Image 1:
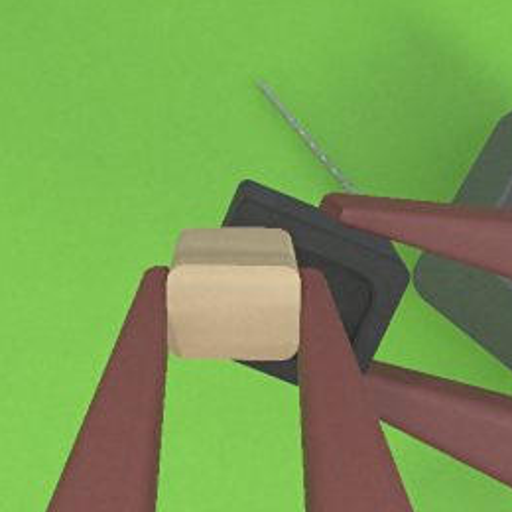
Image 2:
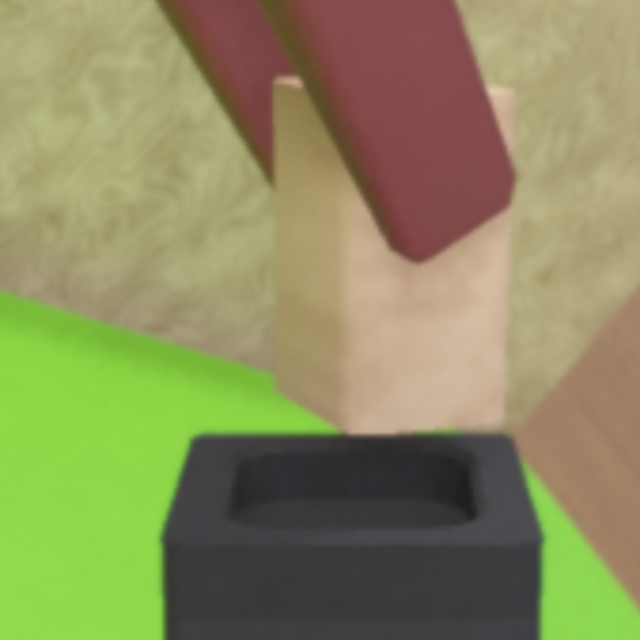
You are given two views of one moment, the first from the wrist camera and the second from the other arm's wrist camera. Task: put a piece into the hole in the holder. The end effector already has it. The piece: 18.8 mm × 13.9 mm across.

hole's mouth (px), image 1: (297, 306)
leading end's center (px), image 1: (233, 268)
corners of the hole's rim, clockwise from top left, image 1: (255, 232), (382, 284), (337, 378), (213, 328)
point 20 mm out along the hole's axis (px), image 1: (304, 346)
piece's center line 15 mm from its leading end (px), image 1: (233, 294)
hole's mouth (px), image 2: (352, 482)
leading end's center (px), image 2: (386, 403)
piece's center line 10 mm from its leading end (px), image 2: (388, 278)
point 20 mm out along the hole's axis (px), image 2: (352, 211)
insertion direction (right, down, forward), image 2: [0.00, 0.94, 0.34]
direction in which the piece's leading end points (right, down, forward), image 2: [-0.01, 0.94, 0.34]
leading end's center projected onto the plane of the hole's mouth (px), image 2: (386, 440)
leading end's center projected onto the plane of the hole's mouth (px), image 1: (234, 264)
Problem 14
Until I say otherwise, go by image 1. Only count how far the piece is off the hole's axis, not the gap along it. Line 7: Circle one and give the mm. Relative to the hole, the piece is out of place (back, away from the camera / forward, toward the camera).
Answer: Forward, toward the camera, 8.4 mm
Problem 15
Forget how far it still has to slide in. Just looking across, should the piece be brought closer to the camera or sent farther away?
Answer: farther away
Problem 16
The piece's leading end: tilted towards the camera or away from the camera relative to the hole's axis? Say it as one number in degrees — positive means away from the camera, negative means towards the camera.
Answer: 0
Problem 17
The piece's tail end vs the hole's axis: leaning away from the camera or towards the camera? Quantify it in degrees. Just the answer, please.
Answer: 0 degrees
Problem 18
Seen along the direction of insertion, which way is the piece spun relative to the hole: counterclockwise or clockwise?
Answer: It's spun counterclockwise.
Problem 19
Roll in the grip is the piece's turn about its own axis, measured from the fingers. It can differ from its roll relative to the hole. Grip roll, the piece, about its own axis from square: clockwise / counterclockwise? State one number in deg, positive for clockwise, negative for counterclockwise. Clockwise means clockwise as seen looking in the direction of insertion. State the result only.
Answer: 0
